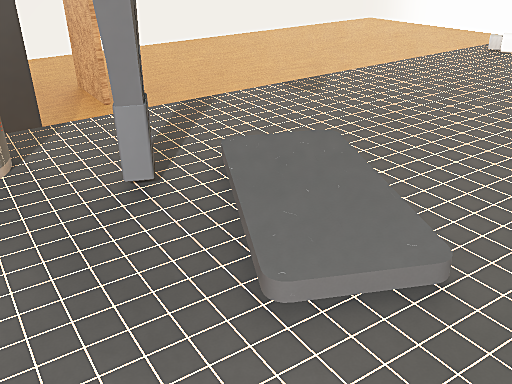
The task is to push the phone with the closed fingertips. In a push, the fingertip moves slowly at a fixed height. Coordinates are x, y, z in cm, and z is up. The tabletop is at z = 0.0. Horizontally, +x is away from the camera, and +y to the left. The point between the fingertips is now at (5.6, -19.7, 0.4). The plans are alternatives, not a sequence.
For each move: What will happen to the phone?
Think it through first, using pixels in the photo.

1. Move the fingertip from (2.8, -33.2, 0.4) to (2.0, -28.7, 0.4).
Center of mass: (310, 191)
Path: (436, 191) to (335, 202)
Looking along the push, its line passes 1.2 cm left of the center of mass.
Pushing on the left turns it clockwise.
Answer: It slides, and turns clockwise by about 5° (seen from above).

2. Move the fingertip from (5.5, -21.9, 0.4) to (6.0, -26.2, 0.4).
Center of mass: (310, 191)
Path: (184, 172) to (272, 166)
Looking along the push, its line passes 3.0 cm left of the center of mass.
Pushing on the left turns it clockwise.
Answer: It slides, and turns clockwise by about 15° (seen from above).

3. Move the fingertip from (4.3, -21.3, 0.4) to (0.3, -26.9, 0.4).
Center of mass: (310, 191)
Path: (167, 182) to (295, 224)
Looking along the push, its line passes 2.8 cm right of the center of mass.
Pushing on the right turns it counterclockwise.
Answer: It slides, and turns counterclockwise by about 20° (seen from above).

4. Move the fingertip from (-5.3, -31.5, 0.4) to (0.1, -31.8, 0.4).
Center of mass: (310, 191)
Path: (467, 314) to (423, 223)
Looking along the push, its line passes 4.3 cm right of the center of mass.
Pushing on the right turns it counterclockwise.
Answer: It slides, and turns counterclockwise by about 15° (seen from above).

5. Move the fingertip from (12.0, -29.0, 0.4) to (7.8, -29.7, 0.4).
Center of mass: (310, 191)
Path: (316, 126) to (338, 151)
Looking along the push, its line passes 2.7 cm left of the center of mass.
Pushing on the left turns it clockwise.
Answer: It slides, and turns clockwise by about 10° (seen from above).

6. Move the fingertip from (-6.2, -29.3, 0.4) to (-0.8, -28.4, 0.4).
Center of mass: (310, 191)
Path: (399, 338) to (337, 238)
The line of the push goes through the center of mass.
That leaves almost no lever to turn it.
Answer: It slides along with almost no turn.
